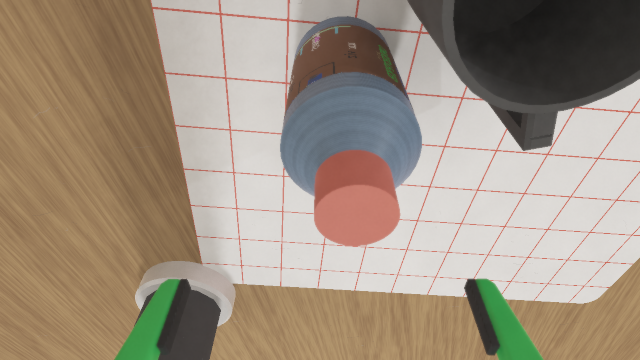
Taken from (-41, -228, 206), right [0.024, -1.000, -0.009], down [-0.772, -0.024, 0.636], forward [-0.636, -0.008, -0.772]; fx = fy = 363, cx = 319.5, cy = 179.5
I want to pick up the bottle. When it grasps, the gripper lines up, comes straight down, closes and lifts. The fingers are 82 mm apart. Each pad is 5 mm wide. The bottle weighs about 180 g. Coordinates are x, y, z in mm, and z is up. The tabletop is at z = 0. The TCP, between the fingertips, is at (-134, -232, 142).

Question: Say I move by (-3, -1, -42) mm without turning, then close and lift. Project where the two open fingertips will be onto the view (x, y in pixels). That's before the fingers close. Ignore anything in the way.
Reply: (225, 196) and (434, 195)

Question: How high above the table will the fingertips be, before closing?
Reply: 100 mm

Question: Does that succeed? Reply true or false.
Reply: false

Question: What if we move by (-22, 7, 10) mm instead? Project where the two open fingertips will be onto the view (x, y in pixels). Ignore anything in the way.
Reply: (173, 349) and (434, 350)

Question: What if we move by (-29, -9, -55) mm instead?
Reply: (254, 218) and (430, 218)

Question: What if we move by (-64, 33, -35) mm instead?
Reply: (169, 296) and (338, 296)
